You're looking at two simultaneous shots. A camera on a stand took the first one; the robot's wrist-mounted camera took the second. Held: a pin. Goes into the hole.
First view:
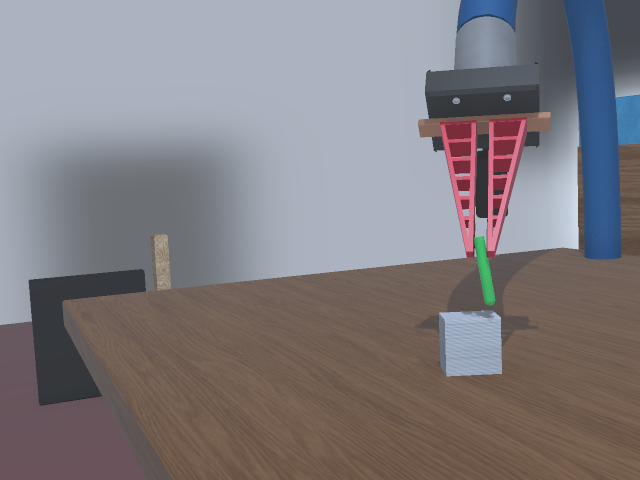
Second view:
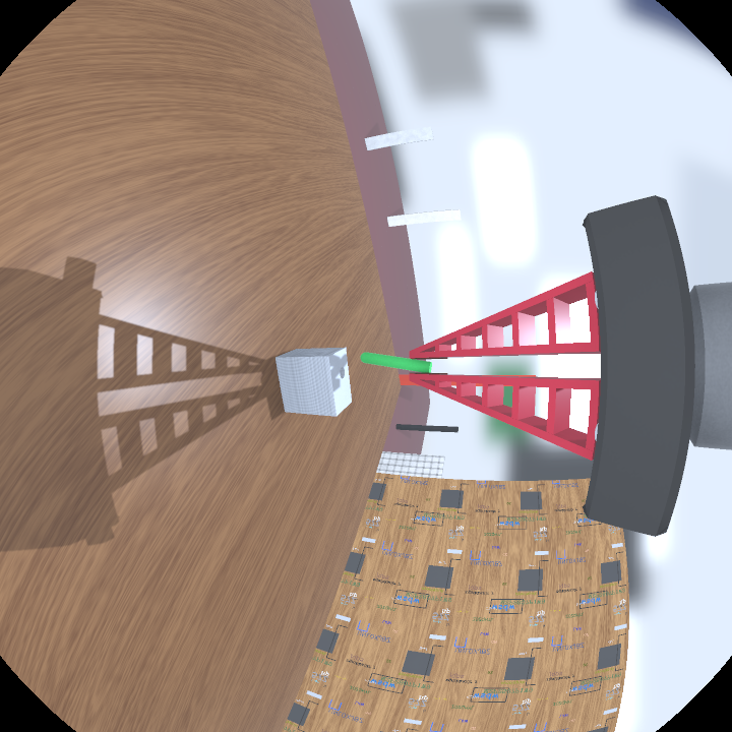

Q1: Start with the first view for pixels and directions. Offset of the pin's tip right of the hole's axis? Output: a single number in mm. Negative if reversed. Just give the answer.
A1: +9.0
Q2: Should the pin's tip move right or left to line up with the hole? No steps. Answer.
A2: Left
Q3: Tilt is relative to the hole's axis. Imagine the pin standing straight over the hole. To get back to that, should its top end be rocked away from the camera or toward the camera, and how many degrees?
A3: Toward the camera, 4 degrees.
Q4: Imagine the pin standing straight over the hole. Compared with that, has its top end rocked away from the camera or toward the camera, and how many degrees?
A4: Away from the camera, 4 degrees.
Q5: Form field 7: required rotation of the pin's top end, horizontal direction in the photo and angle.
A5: Right, 8°
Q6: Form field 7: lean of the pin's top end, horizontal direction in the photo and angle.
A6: Left, 8°
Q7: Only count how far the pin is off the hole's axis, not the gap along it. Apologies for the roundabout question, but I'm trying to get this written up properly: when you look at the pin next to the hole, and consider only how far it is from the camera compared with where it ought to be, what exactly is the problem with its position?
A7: It's too close to the camera
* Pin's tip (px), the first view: (490, 305)
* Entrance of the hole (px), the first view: (476, 315)
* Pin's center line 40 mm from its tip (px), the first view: (479, 242)
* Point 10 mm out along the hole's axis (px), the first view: (476, 299)
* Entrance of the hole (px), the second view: (342, 372)
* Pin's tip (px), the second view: (361, 356)
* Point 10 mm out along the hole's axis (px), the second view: (358, 372)
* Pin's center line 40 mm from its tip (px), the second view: (425, 366)
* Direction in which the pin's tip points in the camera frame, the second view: [-0.90, -0.15, 0.40]
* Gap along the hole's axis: 8.4 mm
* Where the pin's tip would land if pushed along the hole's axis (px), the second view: (348, 357)
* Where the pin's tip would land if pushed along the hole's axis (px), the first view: (491, 318)
